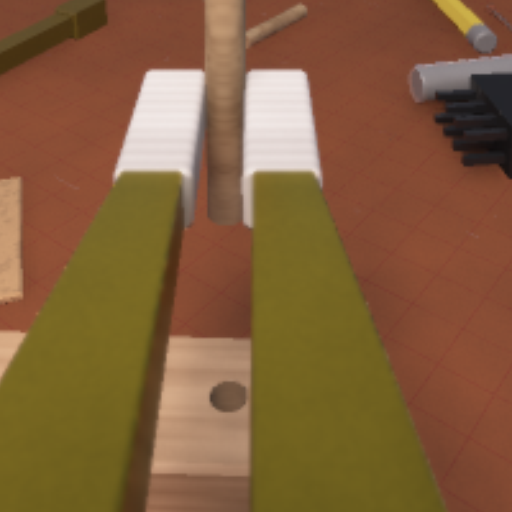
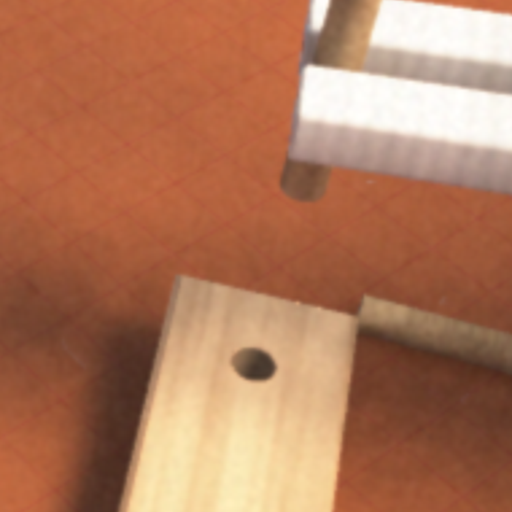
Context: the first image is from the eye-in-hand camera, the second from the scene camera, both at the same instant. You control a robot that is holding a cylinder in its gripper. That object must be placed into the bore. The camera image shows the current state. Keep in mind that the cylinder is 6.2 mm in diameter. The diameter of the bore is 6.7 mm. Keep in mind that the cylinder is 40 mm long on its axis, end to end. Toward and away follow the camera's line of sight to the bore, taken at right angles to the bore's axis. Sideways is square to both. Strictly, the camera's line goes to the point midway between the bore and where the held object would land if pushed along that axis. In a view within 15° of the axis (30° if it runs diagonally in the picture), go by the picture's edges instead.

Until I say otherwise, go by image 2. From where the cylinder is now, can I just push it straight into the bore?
Yes. It's lined up and straight, so slide it straight in.
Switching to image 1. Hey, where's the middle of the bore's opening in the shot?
(228, 395)
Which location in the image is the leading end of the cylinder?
(226, 213)
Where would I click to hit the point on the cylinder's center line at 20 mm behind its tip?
(225, 105)
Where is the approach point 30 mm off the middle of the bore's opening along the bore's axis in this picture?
(226, 252)
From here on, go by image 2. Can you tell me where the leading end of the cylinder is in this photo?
(302, 186)
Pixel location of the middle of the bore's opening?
(253, 363)
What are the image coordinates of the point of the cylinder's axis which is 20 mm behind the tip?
(334, 75)
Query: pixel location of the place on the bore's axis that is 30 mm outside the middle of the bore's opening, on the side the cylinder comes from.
(292, 225)
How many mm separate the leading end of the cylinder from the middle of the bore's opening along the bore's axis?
37.5 mm
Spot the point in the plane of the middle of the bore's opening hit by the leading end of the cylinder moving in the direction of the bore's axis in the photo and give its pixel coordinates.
(252, 363)
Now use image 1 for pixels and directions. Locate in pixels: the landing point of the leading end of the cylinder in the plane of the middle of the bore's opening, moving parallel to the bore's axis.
(228, 394)
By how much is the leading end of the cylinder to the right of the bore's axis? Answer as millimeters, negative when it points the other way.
0.0
